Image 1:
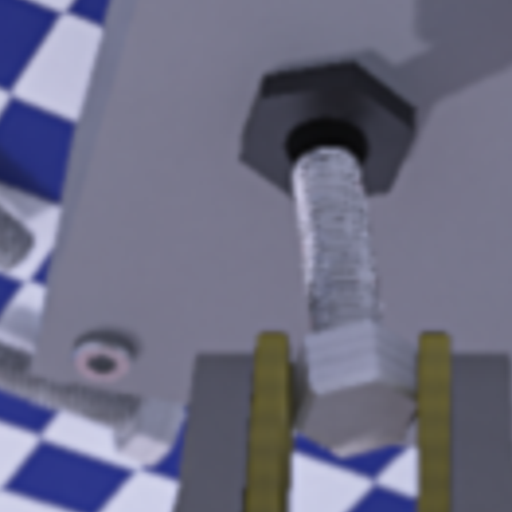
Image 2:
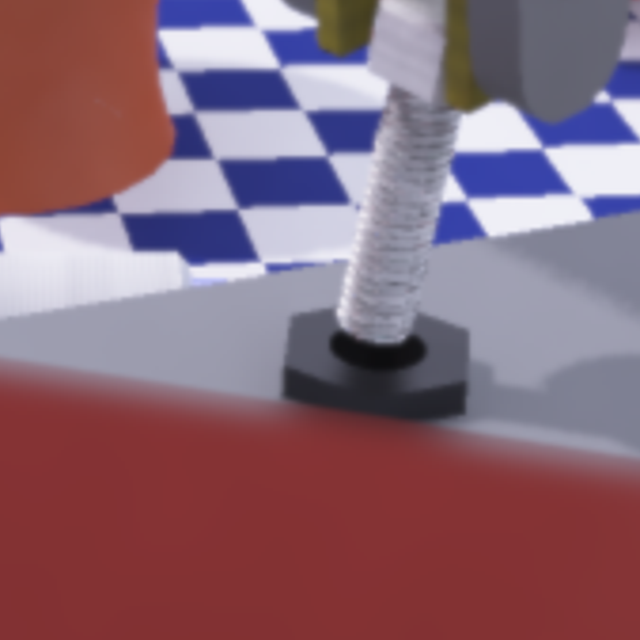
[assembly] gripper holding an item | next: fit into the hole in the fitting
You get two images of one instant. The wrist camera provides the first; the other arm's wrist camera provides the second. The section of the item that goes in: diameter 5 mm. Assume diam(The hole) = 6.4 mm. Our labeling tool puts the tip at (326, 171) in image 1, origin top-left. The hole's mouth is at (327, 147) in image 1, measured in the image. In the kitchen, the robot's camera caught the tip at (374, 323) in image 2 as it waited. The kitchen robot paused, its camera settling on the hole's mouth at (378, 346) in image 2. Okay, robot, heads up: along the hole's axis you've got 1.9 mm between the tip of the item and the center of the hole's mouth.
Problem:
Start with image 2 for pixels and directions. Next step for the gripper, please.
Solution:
Swing the item's back end 7 deg left and 4 deg farther from the camera, pivoting on its tip. Then guide it straight in.
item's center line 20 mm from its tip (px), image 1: (355, 386)
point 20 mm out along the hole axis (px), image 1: (314, 366)
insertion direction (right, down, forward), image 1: [0.00, -0.68, 0.74]
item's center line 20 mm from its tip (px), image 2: (439, 39)
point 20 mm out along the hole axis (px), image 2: (401, 52)
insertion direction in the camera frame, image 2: [-0.08, 0.83, 0.55]
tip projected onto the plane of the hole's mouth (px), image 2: (371, 349)
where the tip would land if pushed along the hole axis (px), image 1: (327, 152)

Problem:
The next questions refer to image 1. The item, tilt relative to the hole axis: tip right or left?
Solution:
left

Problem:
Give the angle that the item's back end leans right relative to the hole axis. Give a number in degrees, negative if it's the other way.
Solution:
+8
